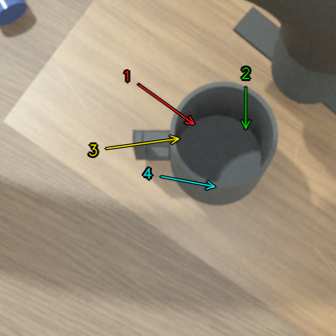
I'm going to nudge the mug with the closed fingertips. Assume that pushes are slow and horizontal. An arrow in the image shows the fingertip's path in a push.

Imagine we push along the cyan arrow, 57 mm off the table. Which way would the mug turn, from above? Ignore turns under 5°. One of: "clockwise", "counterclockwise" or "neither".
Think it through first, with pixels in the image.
The push goes from (160, 176) to (214, 186).
In the image, it goes mostly right.
The center of mass is at (212, 149). Projected to the push's height, it's at (213, 143).
The push's line passes below the center of mass.
Pushing right, below the center of mass, turns it counterclockwise.
Answer: counterclockwise
